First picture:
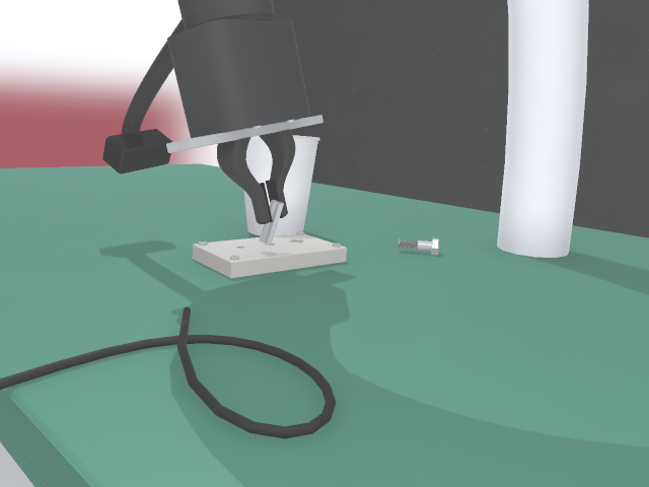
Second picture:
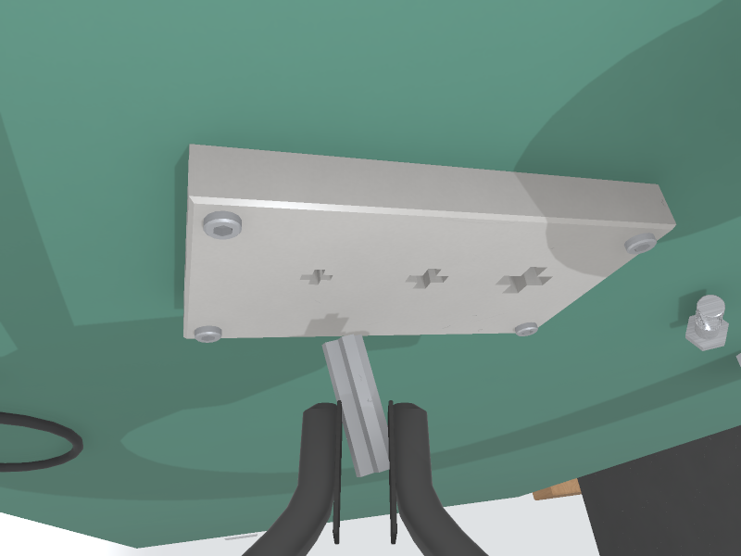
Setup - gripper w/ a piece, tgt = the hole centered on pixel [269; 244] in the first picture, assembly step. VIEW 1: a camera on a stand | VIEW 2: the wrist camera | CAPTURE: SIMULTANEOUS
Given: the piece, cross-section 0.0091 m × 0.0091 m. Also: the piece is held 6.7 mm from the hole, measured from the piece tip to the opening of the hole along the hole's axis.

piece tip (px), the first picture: (264, 241)
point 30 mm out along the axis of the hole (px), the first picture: (270, 204)
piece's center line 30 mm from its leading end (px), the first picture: (277, 201)
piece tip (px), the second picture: (341, 339)
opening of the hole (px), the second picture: (426, 279)
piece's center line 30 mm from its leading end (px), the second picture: (377, 470)
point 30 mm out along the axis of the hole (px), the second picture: (454, 414)
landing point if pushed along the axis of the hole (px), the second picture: (338, 313)
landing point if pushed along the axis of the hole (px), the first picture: (264, 251)

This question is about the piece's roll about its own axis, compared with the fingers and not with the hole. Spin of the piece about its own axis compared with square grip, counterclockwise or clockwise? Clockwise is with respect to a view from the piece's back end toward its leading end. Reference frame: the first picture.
clockwise

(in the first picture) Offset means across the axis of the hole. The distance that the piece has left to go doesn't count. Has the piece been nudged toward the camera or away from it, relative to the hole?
Toward it

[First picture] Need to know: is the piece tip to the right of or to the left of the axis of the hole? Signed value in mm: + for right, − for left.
-3.4

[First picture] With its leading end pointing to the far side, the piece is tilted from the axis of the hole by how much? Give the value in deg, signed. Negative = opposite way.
+2

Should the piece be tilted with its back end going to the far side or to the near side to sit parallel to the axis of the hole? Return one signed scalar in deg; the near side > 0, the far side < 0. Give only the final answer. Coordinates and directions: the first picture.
-2

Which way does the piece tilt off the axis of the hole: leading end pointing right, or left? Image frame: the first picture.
left

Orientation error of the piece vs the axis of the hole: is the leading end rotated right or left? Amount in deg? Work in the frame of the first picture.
left, 15 degrees
